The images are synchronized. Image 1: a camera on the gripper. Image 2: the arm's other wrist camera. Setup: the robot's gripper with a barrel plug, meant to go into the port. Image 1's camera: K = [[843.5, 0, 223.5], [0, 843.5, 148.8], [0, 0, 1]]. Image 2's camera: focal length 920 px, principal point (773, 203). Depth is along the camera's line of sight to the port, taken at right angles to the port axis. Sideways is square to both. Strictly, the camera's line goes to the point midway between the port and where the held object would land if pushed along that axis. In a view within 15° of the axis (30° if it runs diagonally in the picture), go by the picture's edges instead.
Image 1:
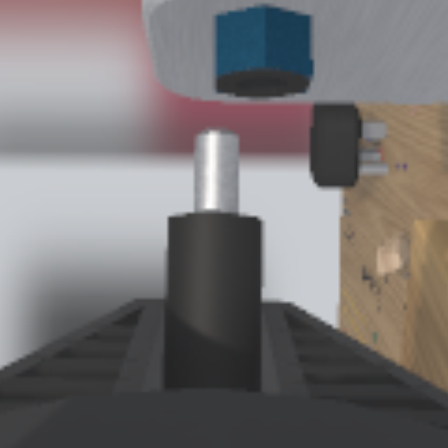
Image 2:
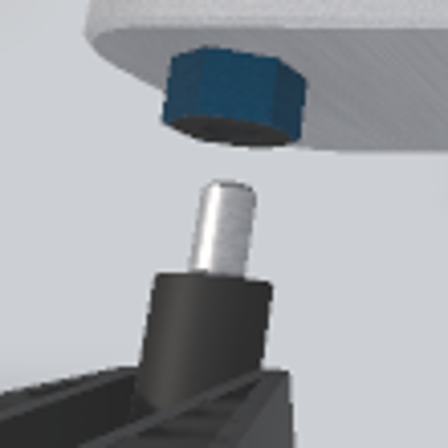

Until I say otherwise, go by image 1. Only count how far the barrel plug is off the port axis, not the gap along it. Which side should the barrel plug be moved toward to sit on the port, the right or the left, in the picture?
right

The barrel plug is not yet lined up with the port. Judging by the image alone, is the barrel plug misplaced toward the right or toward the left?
Toward the left

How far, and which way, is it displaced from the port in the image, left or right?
5.3 mm left

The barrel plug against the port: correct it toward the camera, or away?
toward the camera

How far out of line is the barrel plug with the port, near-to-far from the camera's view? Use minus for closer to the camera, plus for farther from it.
+9.3 mm
